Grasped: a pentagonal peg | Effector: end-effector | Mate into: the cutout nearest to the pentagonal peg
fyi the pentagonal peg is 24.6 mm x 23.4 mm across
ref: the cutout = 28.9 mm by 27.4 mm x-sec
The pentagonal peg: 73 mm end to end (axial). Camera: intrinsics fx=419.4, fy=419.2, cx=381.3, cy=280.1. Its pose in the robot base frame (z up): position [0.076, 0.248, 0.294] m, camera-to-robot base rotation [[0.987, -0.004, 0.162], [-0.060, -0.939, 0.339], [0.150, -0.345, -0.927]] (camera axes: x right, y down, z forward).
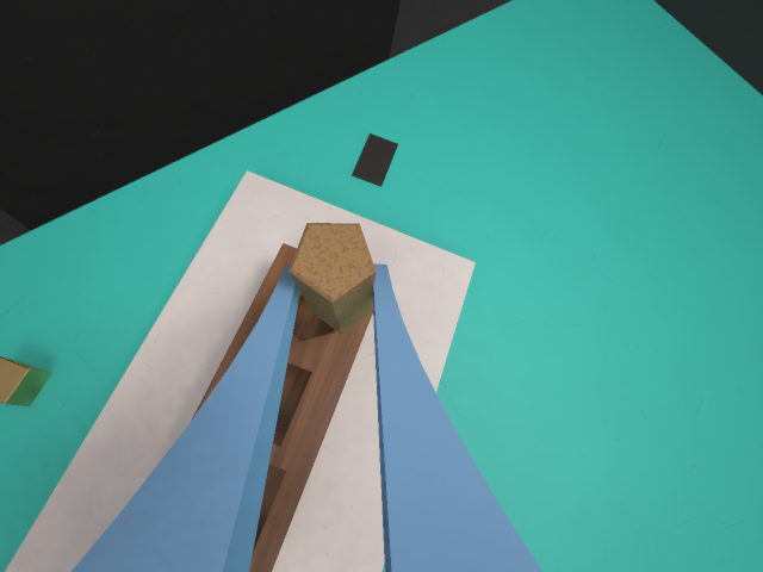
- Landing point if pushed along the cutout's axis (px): [337, 326]
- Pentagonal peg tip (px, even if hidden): [341, 305]
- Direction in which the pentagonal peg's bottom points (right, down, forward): [-0.06, 0.25, 0.97]
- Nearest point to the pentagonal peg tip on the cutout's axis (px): [311, 290]
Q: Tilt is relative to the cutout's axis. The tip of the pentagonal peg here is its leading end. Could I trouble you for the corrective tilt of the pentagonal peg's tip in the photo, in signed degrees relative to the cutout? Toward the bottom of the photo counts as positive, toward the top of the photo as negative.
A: +6°
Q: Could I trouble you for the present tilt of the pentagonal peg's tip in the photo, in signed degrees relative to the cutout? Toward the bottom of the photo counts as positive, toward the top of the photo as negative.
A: -6°
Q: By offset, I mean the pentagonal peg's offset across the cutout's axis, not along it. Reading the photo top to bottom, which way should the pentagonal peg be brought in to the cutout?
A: Toward the top
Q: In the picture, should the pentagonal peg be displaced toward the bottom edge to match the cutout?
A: No
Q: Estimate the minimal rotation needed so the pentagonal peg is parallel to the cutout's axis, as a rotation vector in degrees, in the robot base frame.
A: [-6, 6, 0]
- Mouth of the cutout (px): [311, 313]
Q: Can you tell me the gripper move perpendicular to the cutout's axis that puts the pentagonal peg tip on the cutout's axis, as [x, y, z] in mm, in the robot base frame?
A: [-13.5, 7.4, 0.0]
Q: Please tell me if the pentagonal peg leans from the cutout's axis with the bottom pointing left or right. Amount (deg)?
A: 5 degrees right
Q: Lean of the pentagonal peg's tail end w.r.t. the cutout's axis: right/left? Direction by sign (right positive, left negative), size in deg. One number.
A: -5
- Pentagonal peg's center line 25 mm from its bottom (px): [339, 293]
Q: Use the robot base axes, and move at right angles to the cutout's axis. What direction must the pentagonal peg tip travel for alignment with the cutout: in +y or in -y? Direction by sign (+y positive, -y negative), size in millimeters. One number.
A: 7.4
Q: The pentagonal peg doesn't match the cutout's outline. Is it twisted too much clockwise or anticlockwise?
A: anticlockwise
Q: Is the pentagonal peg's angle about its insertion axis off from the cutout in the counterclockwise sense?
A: Yes.
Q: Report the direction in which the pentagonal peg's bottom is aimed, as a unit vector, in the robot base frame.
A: [0.10, 0.10, -0.99]
